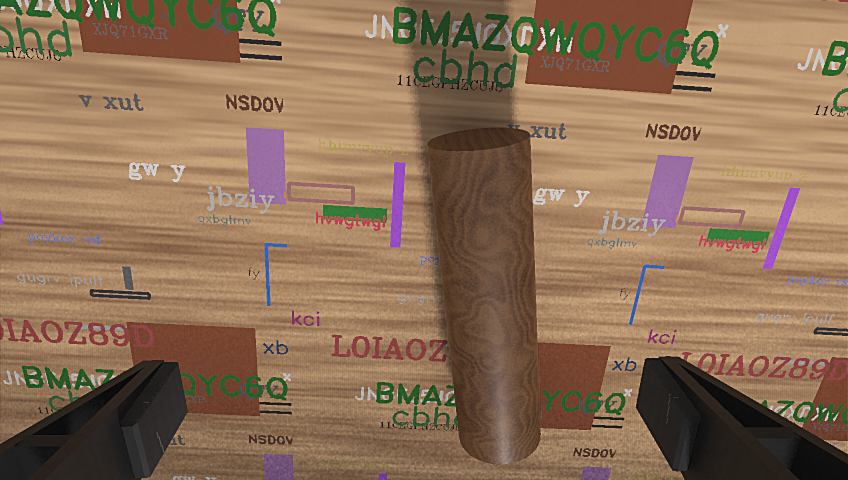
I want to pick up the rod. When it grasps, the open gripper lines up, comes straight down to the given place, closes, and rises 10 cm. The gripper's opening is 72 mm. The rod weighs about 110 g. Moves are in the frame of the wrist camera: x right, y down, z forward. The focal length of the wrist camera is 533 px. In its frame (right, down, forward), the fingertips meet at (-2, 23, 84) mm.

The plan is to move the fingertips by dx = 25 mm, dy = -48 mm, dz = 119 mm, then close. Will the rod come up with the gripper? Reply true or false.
false

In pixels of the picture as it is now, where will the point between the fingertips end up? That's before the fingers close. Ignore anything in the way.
(485, 174)

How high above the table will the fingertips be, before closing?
32 mm

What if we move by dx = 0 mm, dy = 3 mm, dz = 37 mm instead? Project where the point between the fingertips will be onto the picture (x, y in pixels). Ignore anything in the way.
(416, 353)

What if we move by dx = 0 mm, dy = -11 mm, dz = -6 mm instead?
(412, 318)

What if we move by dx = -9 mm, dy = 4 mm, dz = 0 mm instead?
(355, 408)

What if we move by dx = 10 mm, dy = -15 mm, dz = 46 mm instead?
(458, 272)
